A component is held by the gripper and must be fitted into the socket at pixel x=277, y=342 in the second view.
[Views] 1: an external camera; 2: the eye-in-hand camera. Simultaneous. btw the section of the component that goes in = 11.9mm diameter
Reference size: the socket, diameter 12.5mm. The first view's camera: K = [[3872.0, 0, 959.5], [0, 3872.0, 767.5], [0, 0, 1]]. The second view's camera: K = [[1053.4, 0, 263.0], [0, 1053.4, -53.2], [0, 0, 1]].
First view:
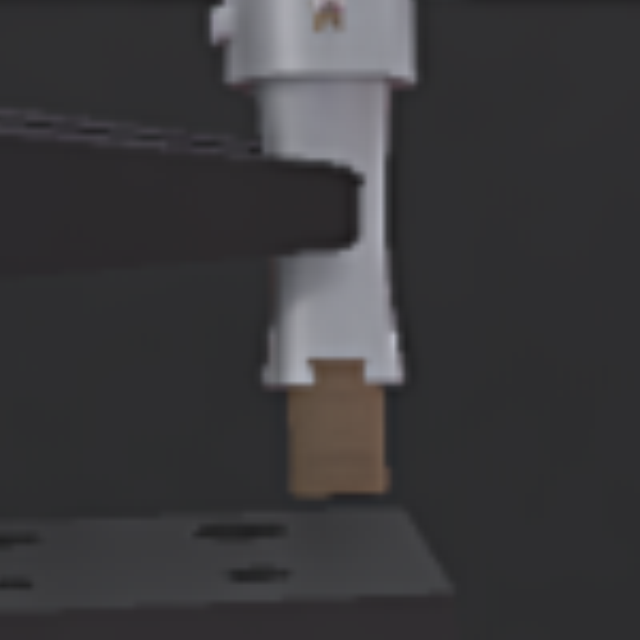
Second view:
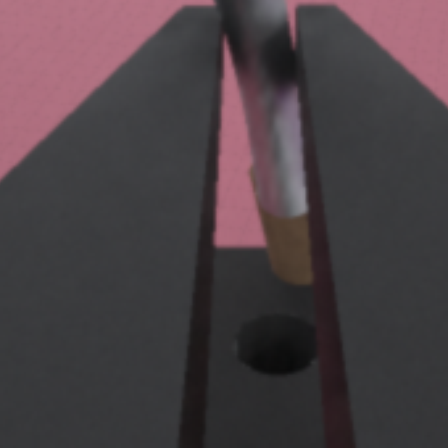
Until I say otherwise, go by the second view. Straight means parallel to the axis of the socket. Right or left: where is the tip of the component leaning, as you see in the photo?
right
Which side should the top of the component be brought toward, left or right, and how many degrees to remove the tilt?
Right, 11°
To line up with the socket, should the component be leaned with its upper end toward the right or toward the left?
Its upper end should be leaned toward the right.
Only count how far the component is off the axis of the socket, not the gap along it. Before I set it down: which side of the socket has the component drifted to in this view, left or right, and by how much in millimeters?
Right, 4.7 millimeters
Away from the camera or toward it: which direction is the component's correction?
Toward the camera.
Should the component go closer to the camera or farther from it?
Closer
